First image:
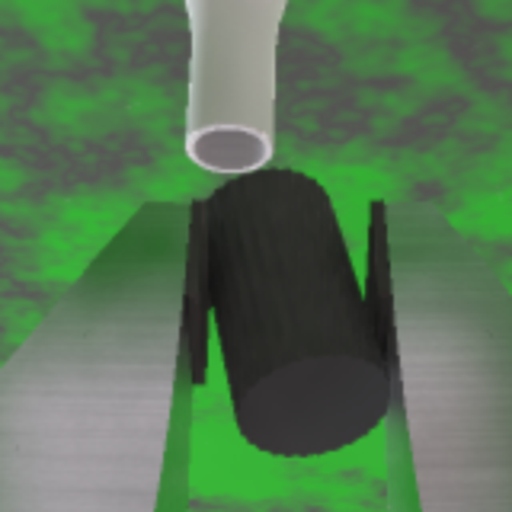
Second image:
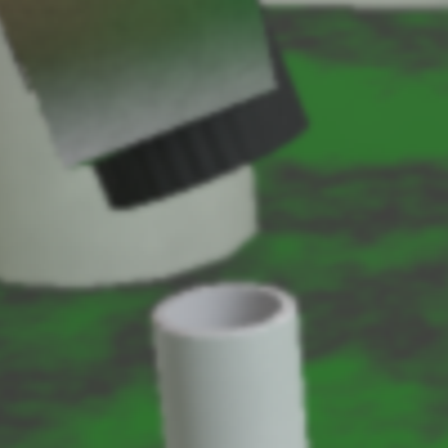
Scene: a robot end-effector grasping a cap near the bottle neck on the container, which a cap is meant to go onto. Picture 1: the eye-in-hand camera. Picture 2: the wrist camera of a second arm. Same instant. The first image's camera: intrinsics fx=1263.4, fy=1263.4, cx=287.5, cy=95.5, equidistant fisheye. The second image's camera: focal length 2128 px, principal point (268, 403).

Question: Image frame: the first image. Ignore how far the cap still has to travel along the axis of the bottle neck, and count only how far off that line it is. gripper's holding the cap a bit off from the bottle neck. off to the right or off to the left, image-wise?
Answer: to the right
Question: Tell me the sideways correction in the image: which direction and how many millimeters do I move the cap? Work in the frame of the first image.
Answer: Left, 5 mm
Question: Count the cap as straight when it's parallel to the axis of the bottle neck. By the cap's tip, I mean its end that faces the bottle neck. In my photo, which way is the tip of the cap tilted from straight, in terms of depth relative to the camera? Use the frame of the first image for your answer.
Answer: Away from the camera
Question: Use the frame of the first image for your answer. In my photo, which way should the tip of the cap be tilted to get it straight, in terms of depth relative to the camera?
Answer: Toward the camera
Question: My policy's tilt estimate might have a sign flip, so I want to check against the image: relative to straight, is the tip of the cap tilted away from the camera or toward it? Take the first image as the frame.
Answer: The tip is tilted away from the camera.
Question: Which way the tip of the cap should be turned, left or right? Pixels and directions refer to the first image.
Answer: It should be turned to the right.
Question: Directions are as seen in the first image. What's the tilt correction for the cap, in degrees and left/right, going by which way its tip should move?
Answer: 11° right
